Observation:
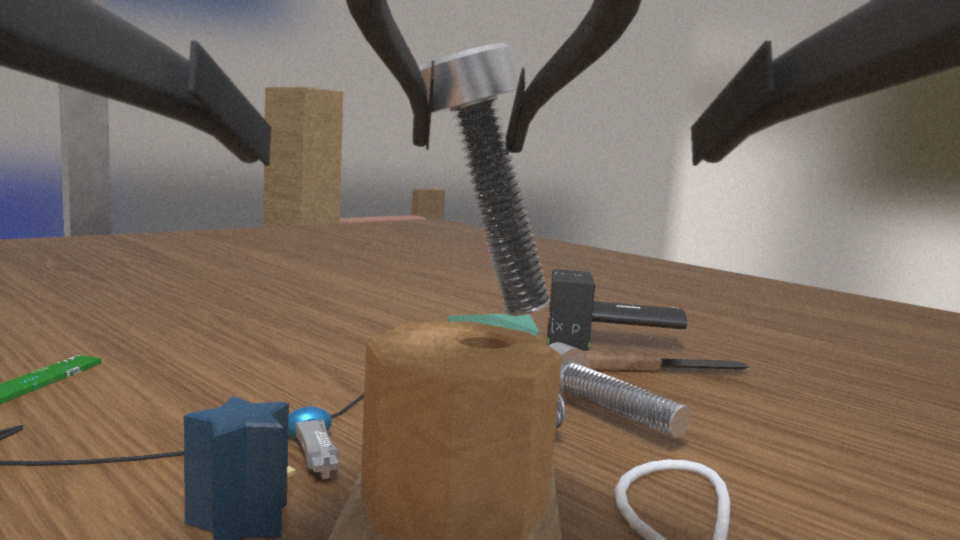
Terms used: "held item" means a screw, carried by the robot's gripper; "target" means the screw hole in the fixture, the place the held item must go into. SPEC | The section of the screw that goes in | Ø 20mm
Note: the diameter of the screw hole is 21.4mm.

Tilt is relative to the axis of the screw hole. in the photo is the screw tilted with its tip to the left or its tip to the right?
right
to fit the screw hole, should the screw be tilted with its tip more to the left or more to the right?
left
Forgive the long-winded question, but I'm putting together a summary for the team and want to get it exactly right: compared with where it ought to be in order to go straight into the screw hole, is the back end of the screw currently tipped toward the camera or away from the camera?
Toward
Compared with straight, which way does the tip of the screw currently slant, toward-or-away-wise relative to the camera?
Away from the camera
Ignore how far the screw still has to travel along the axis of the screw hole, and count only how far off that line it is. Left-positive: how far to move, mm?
17 mm
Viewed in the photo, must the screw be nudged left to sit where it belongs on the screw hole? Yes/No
Yes
